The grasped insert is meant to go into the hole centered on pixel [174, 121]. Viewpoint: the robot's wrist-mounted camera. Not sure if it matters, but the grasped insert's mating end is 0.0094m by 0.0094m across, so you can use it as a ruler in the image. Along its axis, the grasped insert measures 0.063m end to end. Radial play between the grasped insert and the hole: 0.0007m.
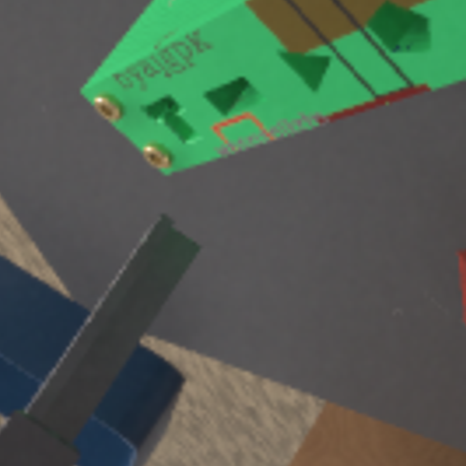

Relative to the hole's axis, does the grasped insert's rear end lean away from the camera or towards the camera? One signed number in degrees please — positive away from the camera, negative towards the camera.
2

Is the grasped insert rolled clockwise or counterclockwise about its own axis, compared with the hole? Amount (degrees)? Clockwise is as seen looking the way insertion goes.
Hard to tell from this view: somewhere between 7° counterclockwise and 39° counterclockwise. I'd look again from closer, or from another side.

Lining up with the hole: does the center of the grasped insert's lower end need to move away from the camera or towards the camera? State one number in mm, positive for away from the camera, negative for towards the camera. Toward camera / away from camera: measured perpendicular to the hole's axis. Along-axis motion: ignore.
3.1

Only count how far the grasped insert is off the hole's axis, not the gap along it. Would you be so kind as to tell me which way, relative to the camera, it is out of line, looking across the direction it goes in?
Toward the camera

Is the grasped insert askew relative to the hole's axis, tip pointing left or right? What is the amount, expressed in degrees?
Left, 1°

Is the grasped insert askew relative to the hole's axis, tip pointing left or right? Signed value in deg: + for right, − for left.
-1
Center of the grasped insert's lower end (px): [177, 235]
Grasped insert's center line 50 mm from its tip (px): [24, 462]
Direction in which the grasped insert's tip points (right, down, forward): [0.56, -0.78, 0.28]
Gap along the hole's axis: 20.6 mm
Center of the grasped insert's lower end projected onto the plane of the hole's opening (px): [234, 154]
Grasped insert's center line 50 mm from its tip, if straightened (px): [19, 457]
